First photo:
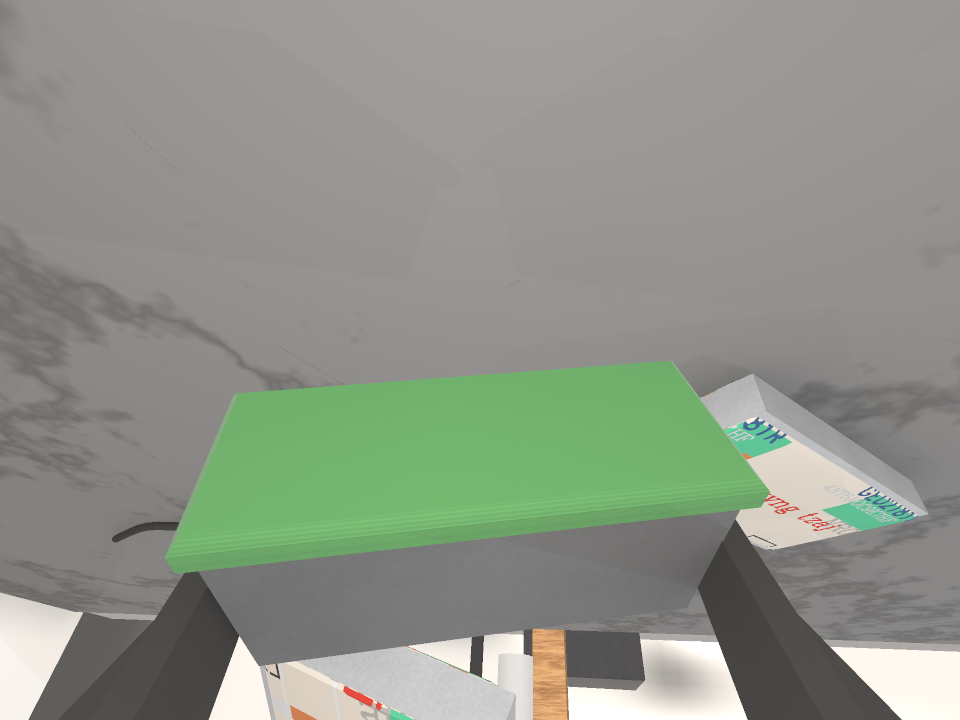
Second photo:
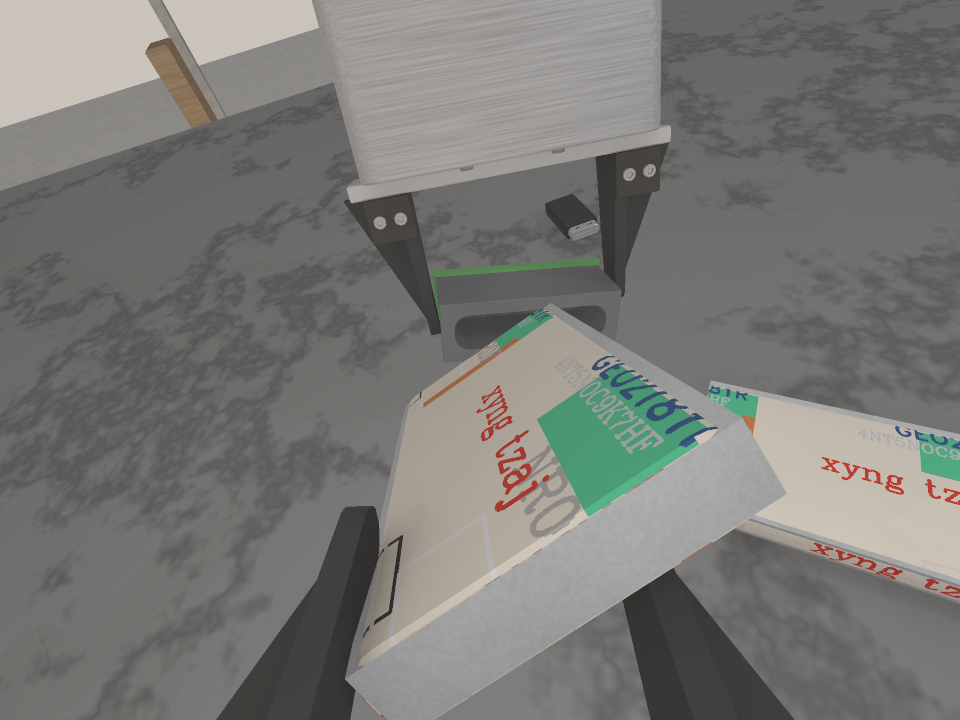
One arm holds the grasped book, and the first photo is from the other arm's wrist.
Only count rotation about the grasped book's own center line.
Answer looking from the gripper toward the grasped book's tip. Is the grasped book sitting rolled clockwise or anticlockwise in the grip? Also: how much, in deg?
33° anticlockwise
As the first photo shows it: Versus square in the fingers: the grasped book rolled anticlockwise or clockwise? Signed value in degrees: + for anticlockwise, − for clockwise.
-33
